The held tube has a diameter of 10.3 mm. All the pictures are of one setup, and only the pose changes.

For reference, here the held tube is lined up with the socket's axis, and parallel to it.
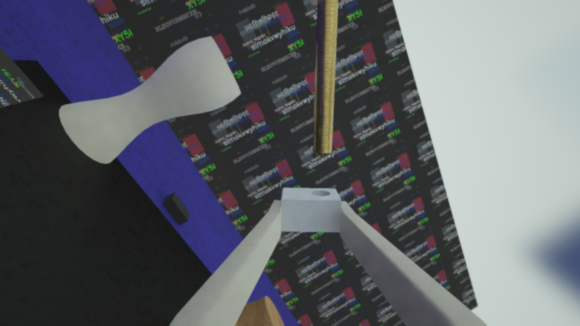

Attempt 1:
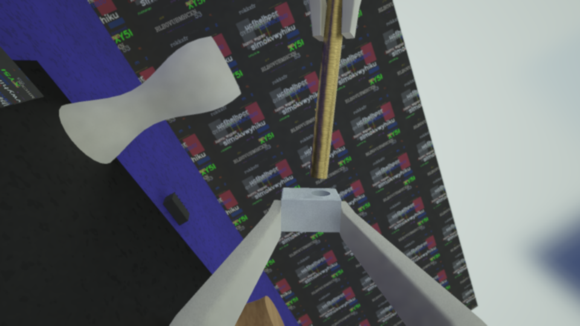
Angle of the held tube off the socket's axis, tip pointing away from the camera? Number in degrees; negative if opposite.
-7.3
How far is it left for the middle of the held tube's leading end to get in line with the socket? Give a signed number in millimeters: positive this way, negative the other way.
-1.9
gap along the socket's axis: 8.9 mm
